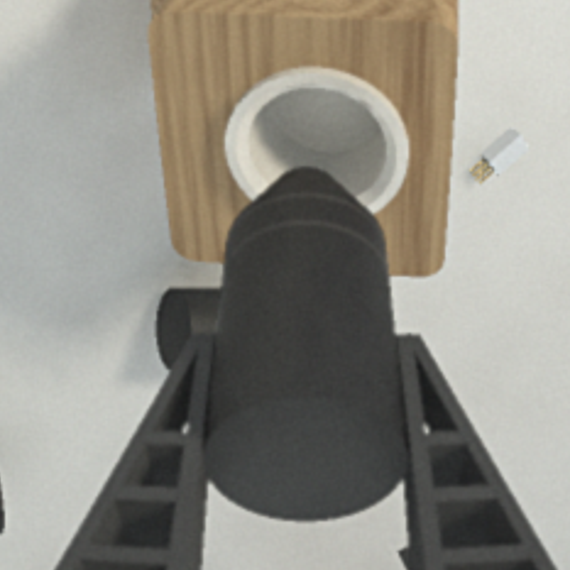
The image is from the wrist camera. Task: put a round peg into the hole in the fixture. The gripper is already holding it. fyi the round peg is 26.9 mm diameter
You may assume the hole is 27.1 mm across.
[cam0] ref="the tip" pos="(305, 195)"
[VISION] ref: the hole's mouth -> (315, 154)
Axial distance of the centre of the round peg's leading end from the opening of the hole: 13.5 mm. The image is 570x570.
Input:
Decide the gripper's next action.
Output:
Swing the round peg's back end 8° to the left, pivoting on its tip. Then slide it straight in.
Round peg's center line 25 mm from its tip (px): (305, 285)
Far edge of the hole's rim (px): (302, 208)
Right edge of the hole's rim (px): (384, 169)
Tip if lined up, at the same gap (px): (306, 194)
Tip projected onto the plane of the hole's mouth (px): (315, 154)
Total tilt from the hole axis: 8°
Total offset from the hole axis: 0 mm
